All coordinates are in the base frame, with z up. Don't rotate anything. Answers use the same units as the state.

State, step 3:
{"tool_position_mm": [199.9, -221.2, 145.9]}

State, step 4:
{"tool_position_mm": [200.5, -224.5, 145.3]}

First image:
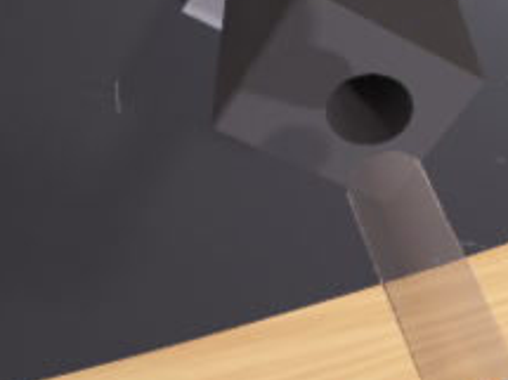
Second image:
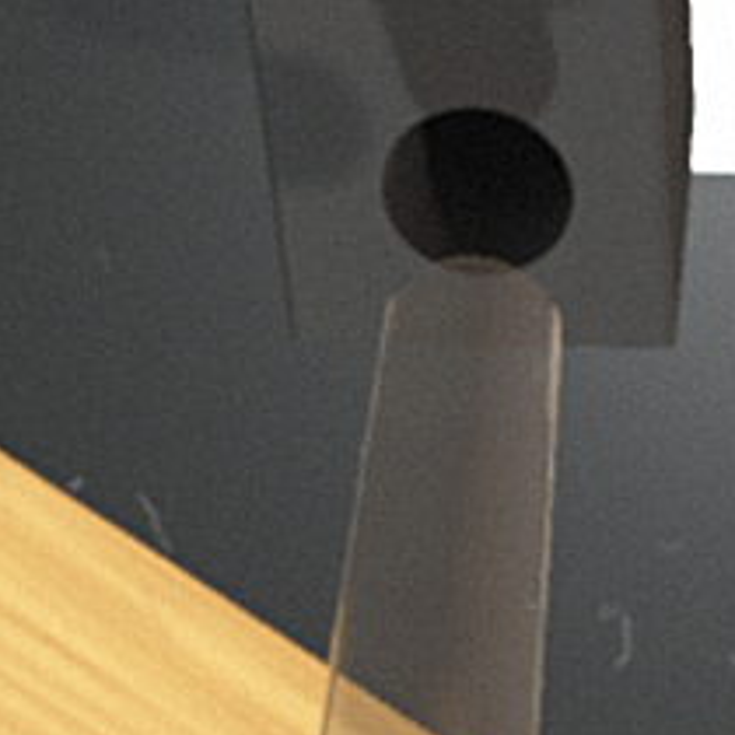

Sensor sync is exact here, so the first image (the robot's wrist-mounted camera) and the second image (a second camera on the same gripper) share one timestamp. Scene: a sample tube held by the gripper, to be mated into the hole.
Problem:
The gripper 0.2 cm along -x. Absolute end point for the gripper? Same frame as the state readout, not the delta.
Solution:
[198.5, -224.5, 145.3]
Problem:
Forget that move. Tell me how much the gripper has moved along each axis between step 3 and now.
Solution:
[0.6, -3.3, -0.6]
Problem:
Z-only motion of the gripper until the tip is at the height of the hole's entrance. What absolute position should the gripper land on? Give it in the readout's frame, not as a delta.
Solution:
[200.5, -224.5, 122.5]
